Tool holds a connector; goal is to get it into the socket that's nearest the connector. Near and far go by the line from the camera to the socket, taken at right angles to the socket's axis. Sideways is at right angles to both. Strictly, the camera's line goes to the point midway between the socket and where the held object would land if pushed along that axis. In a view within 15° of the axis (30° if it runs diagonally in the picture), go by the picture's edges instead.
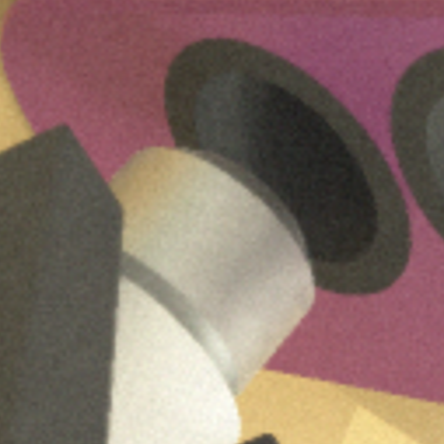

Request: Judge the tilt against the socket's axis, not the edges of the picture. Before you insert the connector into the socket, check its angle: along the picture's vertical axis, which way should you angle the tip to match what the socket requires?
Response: Down
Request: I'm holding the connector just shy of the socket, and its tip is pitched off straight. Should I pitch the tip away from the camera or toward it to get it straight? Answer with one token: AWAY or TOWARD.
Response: AWAY
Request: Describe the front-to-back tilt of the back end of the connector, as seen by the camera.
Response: Leaning away from the camera
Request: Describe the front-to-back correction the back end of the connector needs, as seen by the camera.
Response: Leaning toward the camera
